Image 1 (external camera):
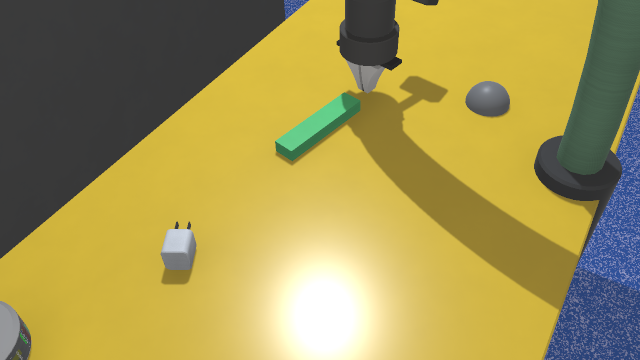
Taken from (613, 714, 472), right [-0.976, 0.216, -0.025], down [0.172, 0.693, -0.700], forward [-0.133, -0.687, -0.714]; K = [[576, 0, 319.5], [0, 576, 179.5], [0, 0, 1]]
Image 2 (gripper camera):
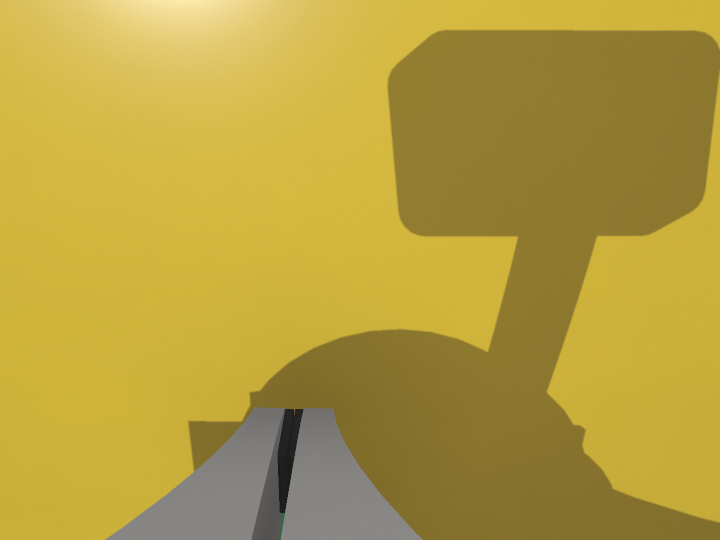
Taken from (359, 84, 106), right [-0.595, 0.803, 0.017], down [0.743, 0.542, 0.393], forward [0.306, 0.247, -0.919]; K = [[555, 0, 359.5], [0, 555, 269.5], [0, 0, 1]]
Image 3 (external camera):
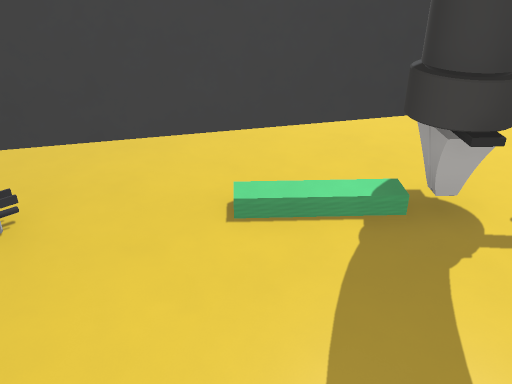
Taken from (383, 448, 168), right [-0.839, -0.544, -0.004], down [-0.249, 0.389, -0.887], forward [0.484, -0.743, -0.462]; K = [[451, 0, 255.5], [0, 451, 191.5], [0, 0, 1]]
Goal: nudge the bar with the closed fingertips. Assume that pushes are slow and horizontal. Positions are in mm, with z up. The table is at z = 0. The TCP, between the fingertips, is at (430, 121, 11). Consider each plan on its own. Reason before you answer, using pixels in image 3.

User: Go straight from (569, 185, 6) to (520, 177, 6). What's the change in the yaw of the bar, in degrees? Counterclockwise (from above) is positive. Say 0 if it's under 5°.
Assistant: Center of mass: (318, 197)
Path: (241, 185) to (300, 196)
The line of the push goes through the center of mass.
The fingertip meets that side 64° from head-on, so it slides along it, and the force ends up right of the center of mass.
That turns it counterclockwise.
Answer: 13

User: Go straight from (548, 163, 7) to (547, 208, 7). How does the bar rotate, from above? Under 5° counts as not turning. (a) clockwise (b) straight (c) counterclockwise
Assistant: Center of mass: (318, 197)
Path: (277, 179) to (248, 203)
Looking along the push, its line passes 42 mm right of the center of mass.
Pushing on the right turns it counterclockwise.
Answer: c

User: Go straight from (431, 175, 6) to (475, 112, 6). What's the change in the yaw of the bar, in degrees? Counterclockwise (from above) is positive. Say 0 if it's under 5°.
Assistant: Center of mass: (318, 197)
Path: (419, 229) to (385, 179)
Looking along the push, its line passes 61 mm right of the center of mass.
Pushing on the right turns it counterclockwise.
Answer: 37

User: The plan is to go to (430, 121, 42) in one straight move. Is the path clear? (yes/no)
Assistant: Path of the gripper's tip: (441, 191) to (449, 154)
Height above the table: 11 mm to 42 mm
Nothing is in the way.
Answer: yes

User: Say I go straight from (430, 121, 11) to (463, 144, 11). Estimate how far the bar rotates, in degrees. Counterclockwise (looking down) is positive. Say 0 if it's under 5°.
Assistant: Center of mass: (318, 197)
Path: (441, 191) to (387, 192)
The line of the push goes through the center of mass.
That leaves almost no lever to turn it.
Answer: 0
